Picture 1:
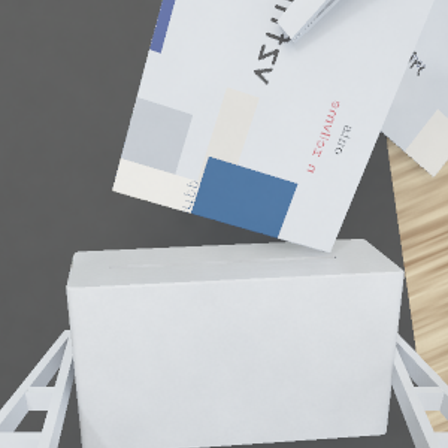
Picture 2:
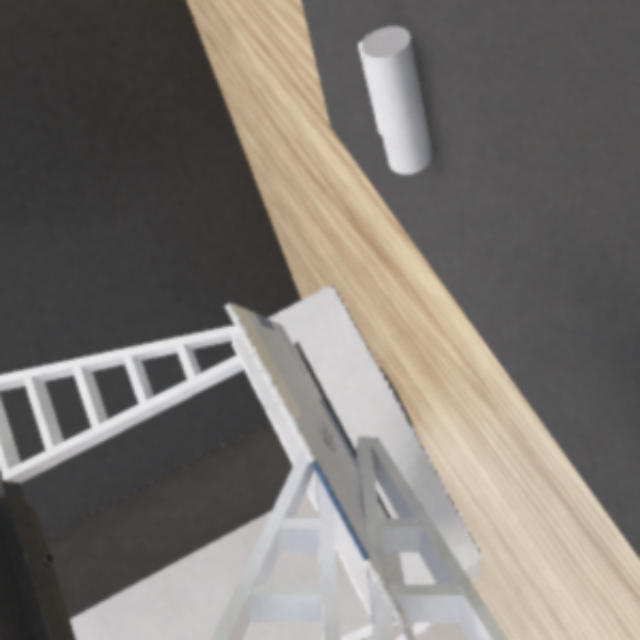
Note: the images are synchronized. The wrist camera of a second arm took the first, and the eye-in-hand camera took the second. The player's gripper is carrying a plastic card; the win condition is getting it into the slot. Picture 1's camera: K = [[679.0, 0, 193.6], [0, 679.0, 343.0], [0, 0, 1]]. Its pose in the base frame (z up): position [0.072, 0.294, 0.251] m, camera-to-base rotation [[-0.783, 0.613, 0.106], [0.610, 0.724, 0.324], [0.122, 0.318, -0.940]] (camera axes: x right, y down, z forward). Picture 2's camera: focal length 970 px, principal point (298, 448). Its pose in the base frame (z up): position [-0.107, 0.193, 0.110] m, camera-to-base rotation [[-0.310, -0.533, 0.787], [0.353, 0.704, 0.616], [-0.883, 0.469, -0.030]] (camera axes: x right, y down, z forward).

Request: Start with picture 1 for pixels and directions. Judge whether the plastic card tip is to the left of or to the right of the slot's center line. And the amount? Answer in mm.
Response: Right, 0.1 mm
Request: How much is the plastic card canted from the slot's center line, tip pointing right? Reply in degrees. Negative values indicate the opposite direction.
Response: -19
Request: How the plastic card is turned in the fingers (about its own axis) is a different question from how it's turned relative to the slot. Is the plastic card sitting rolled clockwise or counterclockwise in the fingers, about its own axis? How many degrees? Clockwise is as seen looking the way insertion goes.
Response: Counterclockwise, 29°
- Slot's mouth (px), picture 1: (224, 262)
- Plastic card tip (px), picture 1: (224, 222)
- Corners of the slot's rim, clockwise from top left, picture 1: (110, 266), (333, 255), (335, 258), (110, 268)
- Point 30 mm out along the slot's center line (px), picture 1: (224, 132)
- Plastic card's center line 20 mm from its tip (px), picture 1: (253, 138)
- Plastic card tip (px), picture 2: (338, 430)
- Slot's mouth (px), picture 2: (345, 439)
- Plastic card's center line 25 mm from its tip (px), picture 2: (334, 439)
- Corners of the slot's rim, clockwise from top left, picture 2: (291, 346), (298, 342), (402, 538), (394, 542)
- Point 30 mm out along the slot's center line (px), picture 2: (325, 407)
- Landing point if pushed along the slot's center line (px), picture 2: (343, 440)
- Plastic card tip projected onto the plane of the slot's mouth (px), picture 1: (224, 262)
